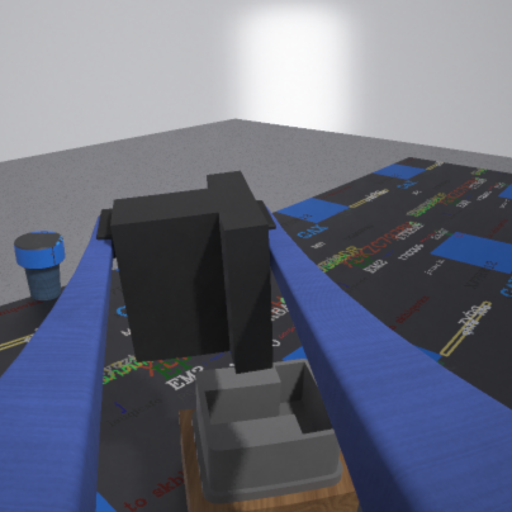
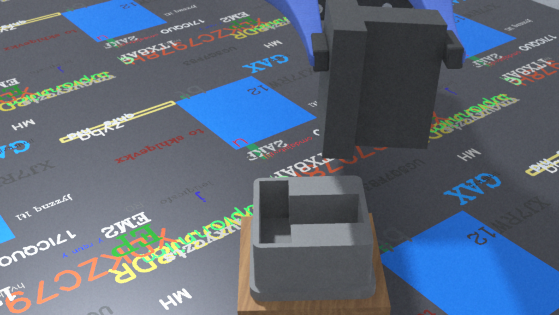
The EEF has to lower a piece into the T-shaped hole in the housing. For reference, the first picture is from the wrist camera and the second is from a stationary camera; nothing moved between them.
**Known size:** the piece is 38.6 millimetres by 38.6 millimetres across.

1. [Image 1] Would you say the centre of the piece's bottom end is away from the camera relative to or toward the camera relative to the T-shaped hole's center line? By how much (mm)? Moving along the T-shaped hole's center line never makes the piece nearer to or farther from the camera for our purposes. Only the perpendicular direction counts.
toward, 6.3 mm

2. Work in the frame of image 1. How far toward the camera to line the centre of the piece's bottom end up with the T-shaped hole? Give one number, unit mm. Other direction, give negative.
-6.3

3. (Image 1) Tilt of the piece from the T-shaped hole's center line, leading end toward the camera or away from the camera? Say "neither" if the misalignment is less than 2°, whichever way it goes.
away

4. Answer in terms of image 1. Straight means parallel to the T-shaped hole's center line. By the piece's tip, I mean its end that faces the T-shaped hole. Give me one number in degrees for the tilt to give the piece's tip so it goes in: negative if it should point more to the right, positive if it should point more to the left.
+3°

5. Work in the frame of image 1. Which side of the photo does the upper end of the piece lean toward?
The left.

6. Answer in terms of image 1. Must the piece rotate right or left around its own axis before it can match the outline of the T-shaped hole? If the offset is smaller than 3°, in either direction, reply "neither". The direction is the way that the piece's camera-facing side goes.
neither
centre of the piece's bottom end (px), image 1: (198,337)
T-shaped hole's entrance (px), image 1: (265,400)
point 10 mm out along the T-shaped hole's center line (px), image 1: (266,378)
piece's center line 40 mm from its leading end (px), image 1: (185,223)
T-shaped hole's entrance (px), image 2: (310,209)
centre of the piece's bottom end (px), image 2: (371,136)
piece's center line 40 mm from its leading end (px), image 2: (384,31)
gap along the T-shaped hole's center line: 31.2 mm
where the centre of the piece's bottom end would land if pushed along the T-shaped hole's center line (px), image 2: (367,203)
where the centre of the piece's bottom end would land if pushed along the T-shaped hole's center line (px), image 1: (201,412)
